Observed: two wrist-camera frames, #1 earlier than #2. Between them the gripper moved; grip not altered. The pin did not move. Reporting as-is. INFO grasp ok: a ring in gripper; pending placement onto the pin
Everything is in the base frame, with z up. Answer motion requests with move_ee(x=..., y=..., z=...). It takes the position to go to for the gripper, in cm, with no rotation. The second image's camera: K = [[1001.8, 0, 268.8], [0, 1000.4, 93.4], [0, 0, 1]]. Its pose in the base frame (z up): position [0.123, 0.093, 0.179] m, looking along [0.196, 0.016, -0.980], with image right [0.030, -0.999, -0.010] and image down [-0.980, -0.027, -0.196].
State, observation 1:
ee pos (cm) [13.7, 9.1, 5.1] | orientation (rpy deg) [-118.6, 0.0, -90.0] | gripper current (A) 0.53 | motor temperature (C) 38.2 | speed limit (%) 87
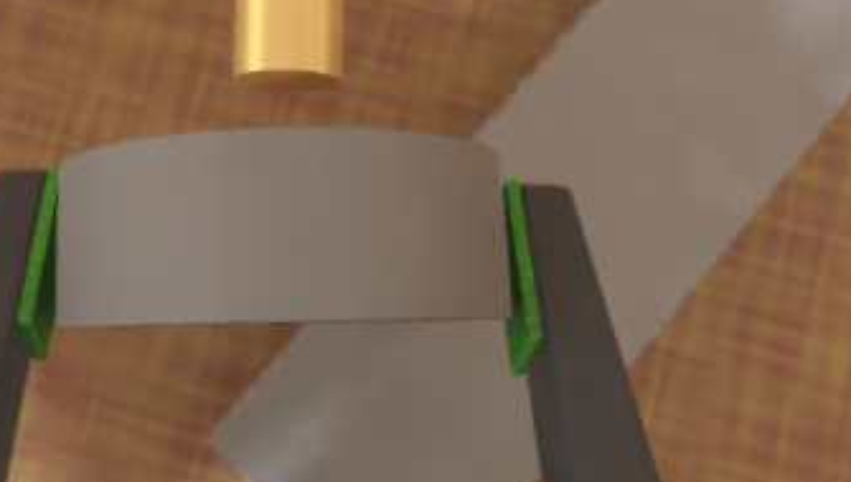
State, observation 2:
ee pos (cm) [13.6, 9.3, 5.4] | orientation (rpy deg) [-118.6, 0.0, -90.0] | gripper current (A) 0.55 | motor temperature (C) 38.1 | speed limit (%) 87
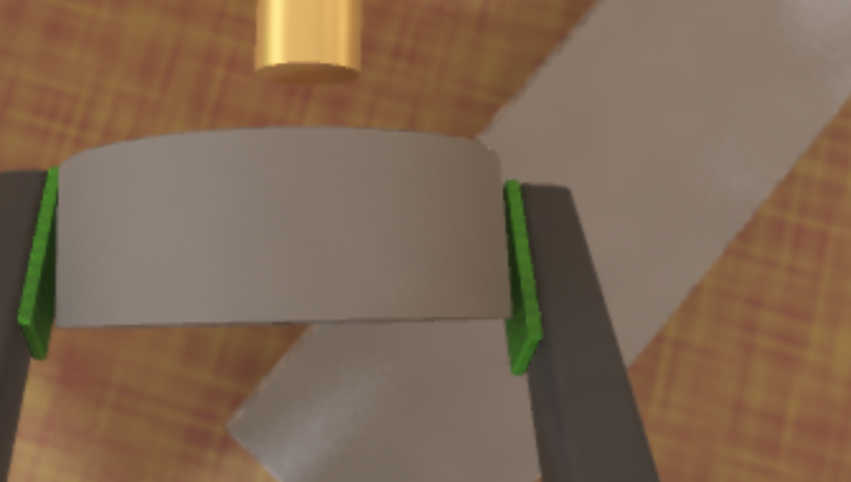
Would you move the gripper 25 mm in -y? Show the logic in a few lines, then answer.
Now at [13.6, 9.3, 5.4]
Move by [0.0, -2.5, 0.0]
x: 13.6 + 0.0 = 13.6
y: 9.3 - 2.5 = 6.8
z: 5.4 + 0.0 = 5.4
So: move_ee(x=13.6, y=6.8, z=5.4)
